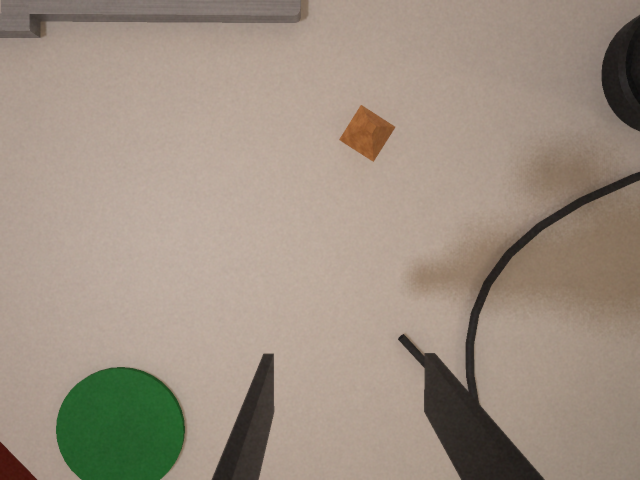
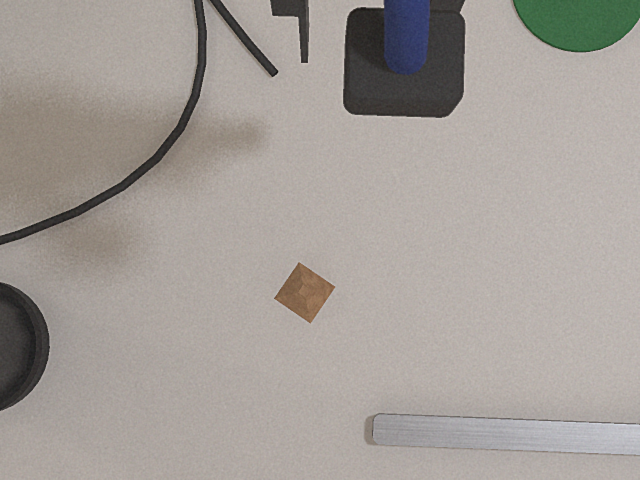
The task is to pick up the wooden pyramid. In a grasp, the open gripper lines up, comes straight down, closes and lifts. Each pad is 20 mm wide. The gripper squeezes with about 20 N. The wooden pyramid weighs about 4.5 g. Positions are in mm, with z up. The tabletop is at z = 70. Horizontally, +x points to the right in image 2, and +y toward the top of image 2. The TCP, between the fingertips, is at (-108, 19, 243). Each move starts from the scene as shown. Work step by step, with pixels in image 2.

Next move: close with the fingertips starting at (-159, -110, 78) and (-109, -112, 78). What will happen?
Open fingertips: (272, 311) and (347, 313)
Their height above the table: 8 mm
Way in: clear.
The fingers overlap it by 12 mm from their tips.
They meet a corner or a slope.
That's too steep for friction to hold.
Answer: It slips out of the fingers as they lift.

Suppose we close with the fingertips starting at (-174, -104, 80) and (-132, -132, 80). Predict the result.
Open fingertips: (250, 301) and (313, 343)
Their height above the table: 10 mm
Way in: clear.
Between the pads: nothing. They close 7 mm to the side of it.
Answer: The fingers miss it, and close on air.
